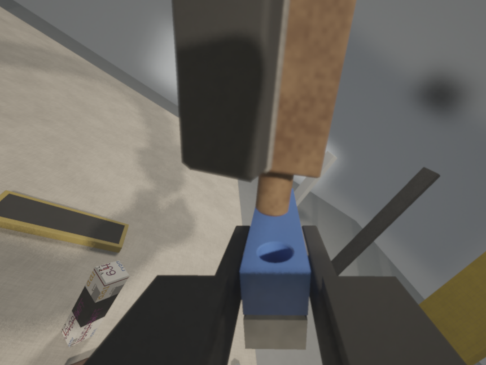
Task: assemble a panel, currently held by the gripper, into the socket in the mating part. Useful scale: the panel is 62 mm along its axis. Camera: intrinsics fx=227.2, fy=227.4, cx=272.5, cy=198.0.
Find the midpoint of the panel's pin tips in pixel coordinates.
(275, 183)
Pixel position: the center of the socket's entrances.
(275, 215)
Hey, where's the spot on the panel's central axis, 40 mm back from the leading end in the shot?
(296, 27)
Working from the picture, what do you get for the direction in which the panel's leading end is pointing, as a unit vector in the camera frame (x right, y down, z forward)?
[-0.13, 0.93, 0.35]
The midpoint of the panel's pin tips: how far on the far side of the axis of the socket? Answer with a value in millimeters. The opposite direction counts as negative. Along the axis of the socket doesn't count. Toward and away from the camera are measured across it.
0.1
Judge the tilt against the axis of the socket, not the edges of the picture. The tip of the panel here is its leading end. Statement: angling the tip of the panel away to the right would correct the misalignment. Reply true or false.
true
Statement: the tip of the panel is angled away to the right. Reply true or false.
false
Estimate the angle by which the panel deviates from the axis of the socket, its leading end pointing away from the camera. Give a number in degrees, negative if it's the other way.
0
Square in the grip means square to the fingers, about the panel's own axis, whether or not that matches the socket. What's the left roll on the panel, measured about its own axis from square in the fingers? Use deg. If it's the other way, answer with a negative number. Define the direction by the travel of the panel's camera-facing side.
-12
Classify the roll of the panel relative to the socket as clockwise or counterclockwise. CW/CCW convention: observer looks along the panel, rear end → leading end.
Clockwise
